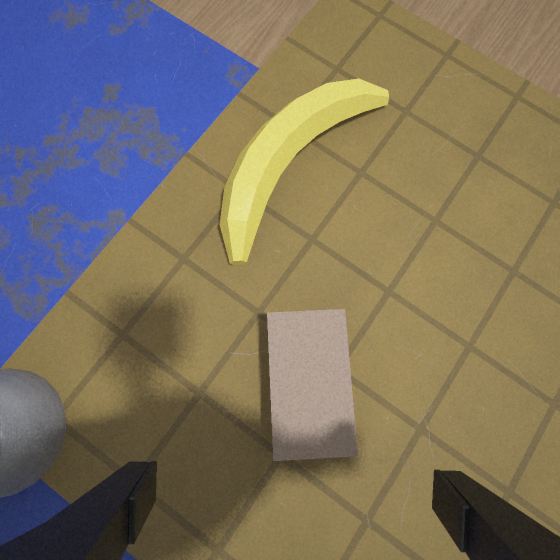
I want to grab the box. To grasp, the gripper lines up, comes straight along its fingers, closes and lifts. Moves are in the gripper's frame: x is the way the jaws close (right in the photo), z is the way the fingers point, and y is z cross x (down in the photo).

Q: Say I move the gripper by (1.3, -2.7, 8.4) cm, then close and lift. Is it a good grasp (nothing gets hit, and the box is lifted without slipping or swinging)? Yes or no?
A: Yes

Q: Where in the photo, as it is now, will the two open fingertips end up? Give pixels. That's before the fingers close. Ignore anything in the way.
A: (230, 345) and (396, 351)

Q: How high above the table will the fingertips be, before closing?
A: 2.1 cm
